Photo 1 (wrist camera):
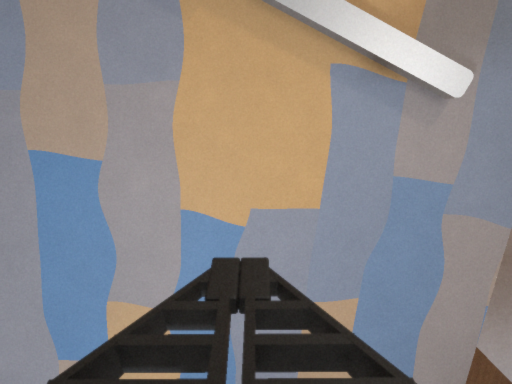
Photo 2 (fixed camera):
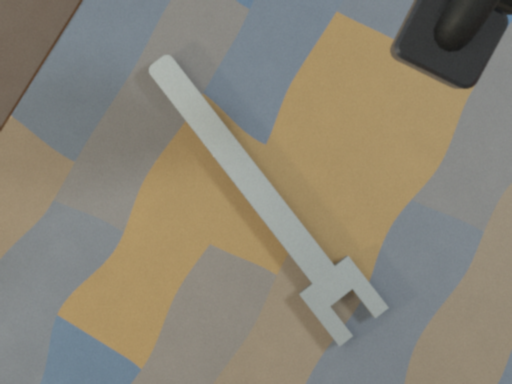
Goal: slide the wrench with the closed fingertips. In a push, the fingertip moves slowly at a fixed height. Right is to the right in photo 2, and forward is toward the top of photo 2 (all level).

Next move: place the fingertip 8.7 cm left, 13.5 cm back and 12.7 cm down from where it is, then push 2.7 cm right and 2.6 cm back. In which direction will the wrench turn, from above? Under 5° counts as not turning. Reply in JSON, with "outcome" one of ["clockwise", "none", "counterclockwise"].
{"outcome": "none"}
